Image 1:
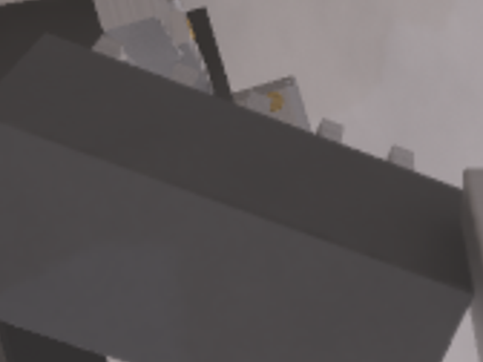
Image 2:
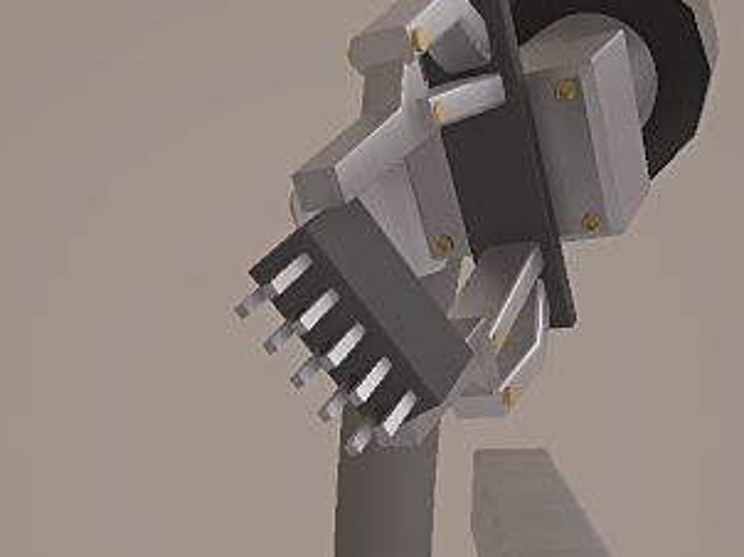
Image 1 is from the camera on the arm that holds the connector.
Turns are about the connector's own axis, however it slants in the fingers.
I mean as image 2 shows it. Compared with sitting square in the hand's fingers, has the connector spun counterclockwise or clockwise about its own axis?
Counterclockwise
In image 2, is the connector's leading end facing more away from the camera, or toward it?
Toward
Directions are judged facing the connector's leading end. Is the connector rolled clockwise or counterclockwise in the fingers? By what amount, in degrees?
22° counterclockwise
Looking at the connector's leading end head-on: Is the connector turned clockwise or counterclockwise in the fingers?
Counterclockwise
